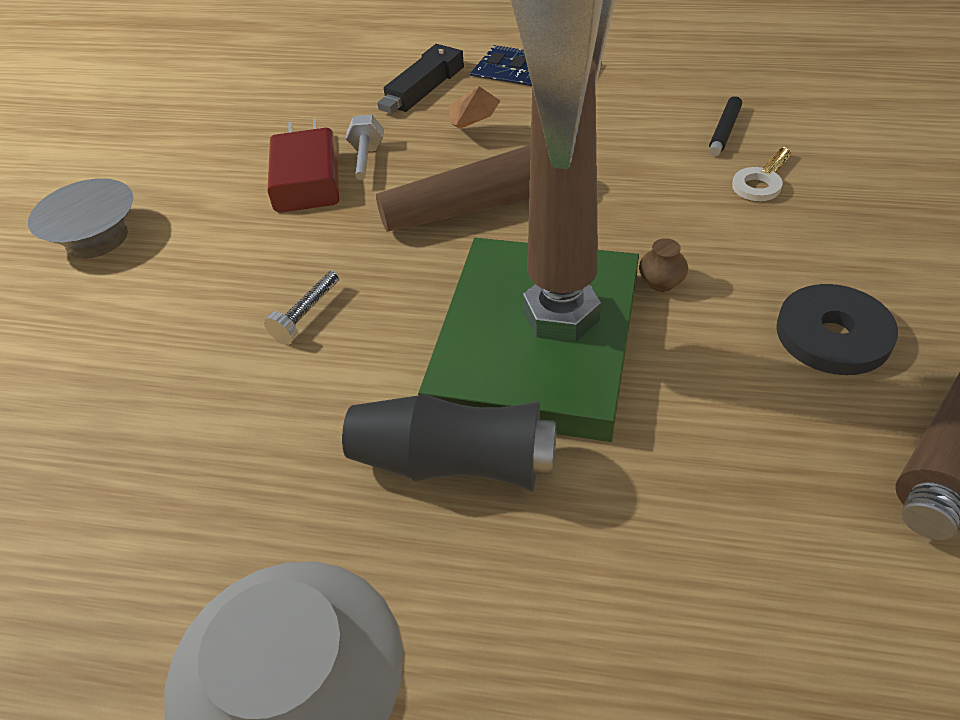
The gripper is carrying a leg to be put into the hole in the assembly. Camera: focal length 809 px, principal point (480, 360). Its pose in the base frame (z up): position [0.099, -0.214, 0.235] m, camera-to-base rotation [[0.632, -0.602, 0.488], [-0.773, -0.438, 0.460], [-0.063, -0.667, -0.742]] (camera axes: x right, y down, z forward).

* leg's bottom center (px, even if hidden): (562, 288)
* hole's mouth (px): (561, 297)
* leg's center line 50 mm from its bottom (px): (563, 175)
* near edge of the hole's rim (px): (561, 313)
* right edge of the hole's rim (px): (584, 297)
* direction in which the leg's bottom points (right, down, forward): [0.07, 0.64, 0.76]
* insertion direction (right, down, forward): [0.06, 0.67, 0.74]
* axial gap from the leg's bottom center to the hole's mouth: 10.0 mm
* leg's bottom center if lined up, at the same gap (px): (562, 277)
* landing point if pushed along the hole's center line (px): (562, 307)
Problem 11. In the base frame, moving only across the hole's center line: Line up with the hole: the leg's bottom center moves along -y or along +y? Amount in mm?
+y, 3.4 mm
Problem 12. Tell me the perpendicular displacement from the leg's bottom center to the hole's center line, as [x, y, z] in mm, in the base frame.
[4.5, 3.4, 0.0]
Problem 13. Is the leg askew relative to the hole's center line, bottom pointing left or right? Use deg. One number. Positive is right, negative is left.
0
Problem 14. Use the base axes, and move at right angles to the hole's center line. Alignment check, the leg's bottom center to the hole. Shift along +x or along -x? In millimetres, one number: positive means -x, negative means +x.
-4.5
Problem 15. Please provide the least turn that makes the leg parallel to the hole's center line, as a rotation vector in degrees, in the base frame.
[-1, 2, 0]
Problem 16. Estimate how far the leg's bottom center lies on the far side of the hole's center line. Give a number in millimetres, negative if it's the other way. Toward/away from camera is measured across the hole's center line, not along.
-5.6
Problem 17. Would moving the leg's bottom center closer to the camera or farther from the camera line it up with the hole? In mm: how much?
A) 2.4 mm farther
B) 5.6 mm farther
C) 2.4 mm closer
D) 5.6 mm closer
B
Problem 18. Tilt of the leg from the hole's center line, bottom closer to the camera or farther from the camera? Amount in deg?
farther, 2°
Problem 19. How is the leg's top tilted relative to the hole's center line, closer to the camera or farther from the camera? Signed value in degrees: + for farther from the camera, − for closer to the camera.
-2
